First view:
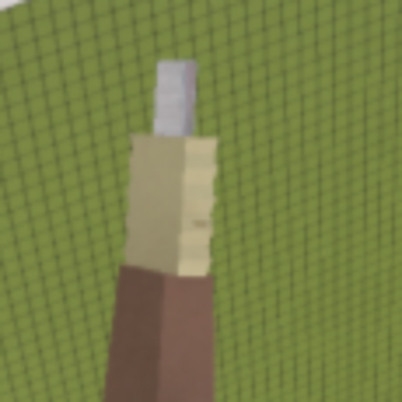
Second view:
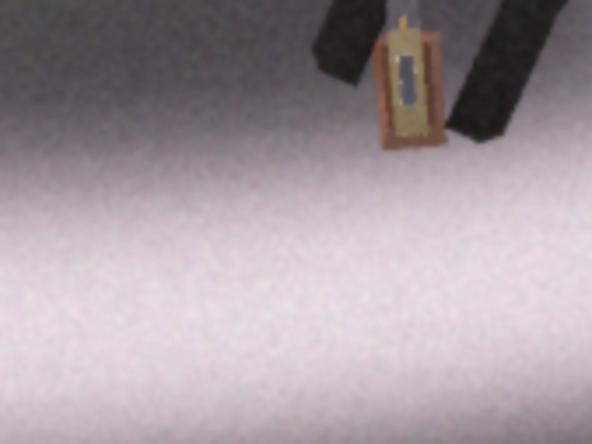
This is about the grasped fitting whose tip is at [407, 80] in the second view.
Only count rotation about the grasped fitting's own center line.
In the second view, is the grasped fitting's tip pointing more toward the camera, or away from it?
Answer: Toward
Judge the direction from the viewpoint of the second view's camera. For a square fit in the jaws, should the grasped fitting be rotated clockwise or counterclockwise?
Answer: Clockwise
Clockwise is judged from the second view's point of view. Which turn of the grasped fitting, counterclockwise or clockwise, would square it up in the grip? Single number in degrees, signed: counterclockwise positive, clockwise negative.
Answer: -29
